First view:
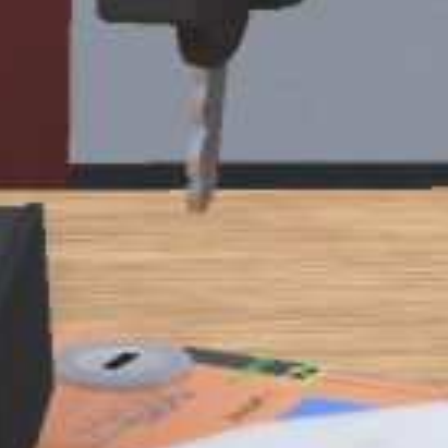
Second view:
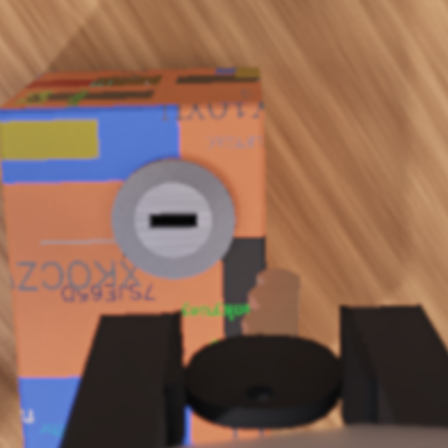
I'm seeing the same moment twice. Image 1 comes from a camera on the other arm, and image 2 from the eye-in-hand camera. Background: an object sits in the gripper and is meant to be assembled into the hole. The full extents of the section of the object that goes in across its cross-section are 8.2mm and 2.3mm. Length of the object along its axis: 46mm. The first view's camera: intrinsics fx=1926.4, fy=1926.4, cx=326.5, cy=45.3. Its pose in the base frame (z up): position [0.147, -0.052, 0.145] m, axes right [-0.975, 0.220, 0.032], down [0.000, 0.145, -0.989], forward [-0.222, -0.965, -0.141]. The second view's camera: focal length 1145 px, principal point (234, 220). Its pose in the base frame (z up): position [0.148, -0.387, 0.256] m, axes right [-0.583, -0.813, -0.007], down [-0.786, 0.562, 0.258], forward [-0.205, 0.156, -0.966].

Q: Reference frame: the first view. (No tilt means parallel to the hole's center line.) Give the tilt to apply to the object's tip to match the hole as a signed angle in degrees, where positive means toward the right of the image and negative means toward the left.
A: +4°
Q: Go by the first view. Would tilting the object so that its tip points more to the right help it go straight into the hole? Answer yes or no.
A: yes
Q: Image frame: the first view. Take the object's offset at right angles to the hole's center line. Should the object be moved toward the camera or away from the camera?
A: toward the camera
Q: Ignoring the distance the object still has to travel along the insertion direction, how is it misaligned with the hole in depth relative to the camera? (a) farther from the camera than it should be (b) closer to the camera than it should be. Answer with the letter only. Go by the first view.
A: a
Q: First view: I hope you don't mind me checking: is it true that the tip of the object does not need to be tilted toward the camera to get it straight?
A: No
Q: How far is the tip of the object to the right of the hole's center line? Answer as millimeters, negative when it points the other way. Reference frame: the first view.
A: 12
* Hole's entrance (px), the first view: (120, 361)
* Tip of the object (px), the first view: (197, 211)
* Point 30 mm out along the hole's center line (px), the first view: (123, 174)
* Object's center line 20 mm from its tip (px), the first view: (208, 94)
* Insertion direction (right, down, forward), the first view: [-0.03, 0.99, 0.14]
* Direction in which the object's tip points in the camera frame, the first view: [-0.10, 0.96, 0.26]
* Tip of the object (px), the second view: (276, 274)
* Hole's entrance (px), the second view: (173, 220)
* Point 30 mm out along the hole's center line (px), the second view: (162, 269)
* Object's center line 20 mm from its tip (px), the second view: (269, 328)
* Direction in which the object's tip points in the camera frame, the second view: [0.09, -0.36, 0.93]
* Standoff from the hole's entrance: 21 mm
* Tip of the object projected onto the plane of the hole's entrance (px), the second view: (273, 240)
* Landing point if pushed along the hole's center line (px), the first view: (194, 334)
